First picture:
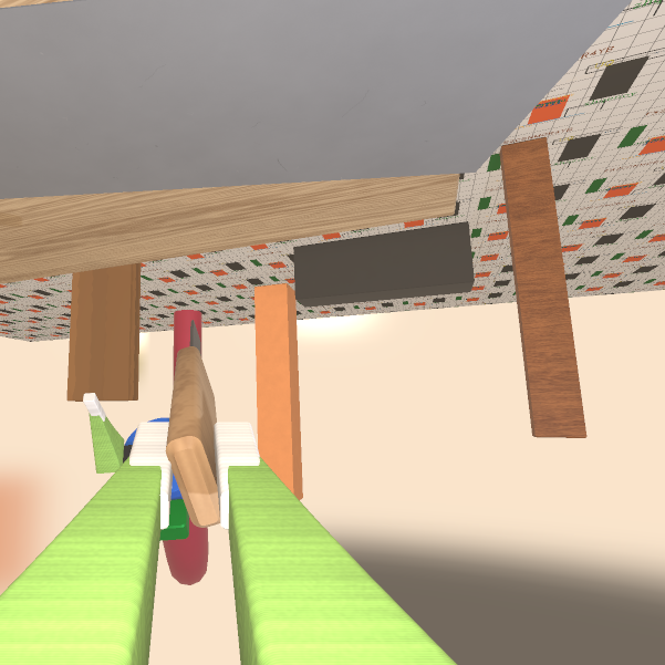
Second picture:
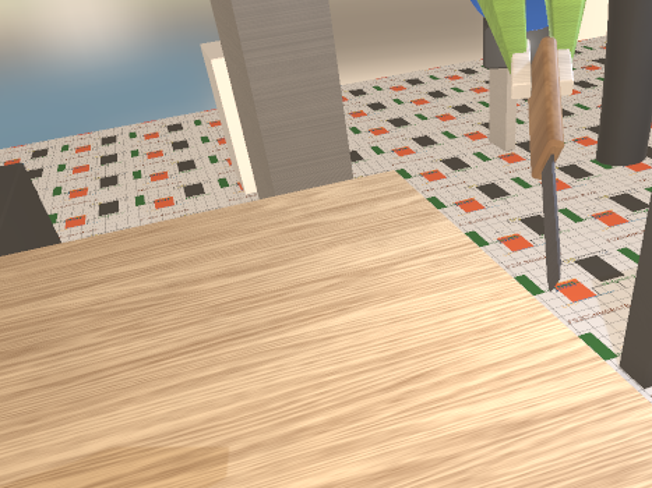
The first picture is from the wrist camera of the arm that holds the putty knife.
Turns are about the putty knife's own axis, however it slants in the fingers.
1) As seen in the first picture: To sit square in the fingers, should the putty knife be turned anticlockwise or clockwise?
clockwise
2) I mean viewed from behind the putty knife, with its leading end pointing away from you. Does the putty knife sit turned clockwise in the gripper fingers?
no
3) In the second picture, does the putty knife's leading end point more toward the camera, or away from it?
toward
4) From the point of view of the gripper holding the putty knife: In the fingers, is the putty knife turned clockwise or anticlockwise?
anticlockwise
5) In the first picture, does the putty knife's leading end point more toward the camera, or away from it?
away
